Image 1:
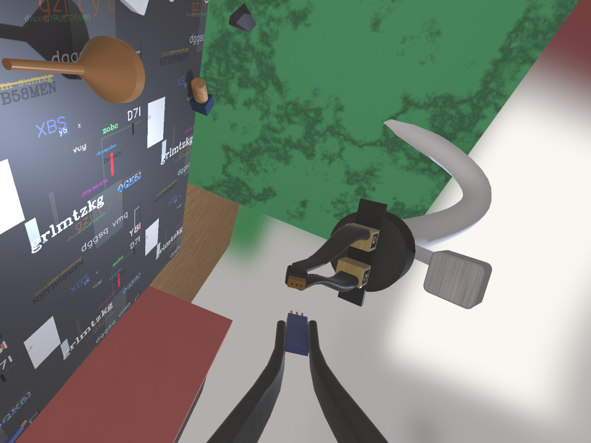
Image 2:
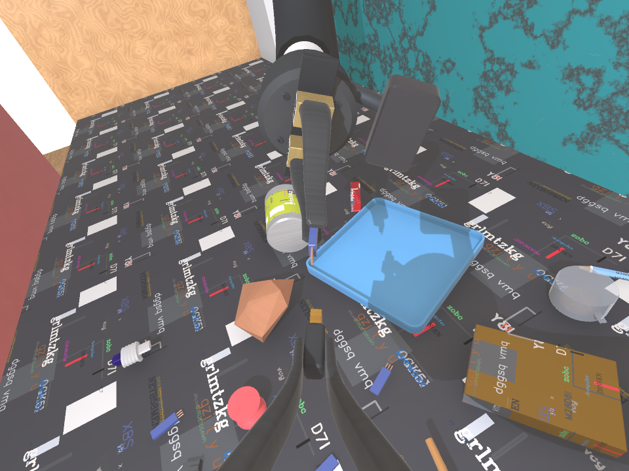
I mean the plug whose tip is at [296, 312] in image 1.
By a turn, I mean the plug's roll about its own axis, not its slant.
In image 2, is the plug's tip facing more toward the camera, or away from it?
toward
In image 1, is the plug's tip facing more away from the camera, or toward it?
away
